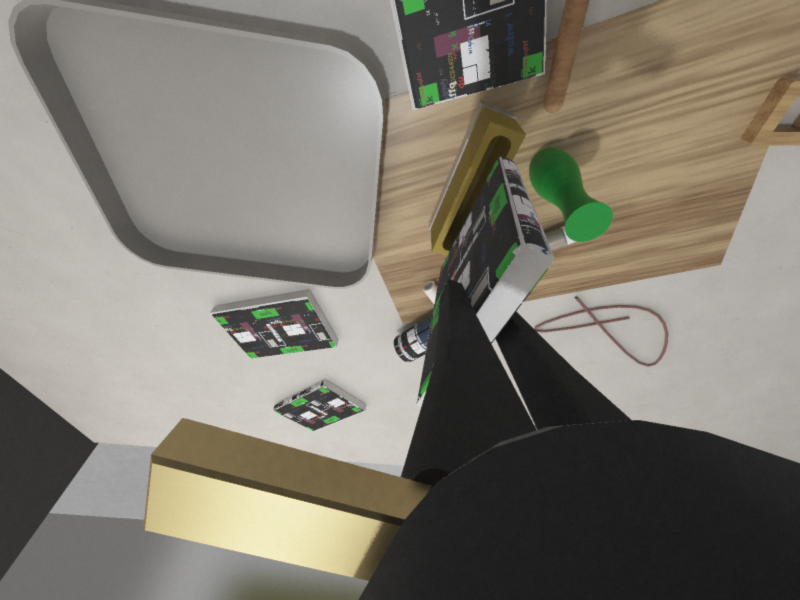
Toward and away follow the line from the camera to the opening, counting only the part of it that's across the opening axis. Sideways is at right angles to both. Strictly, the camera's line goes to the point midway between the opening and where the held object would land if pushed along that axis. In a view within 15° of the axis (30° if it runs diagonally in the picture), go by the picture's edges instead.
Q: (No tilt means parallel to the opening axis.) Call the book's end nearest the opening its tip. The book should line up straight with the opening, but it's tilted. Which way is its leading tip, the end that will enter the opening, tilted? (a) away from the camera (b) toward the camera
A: a
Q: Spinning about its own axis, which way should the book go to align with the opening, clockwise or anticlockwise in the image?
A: It should go anticlockwise.
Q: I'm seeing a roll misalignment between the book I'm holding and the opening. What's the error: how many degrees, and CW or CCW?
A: 2.0° CW
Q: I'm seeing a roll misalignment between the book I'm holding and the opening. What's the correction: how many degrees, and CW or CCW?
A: 2.0° CCW
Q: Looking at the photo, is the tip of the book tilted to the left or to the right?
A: To the right.
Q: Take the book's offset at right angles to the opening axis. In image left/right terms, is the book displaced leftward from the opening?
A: Yes
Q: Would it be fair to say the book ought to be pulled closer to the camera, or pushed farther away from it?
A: pulled
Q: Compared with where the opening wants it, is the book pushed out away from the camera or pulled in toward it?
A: Pushed out
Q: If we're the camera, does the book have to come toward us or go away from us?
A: toward us
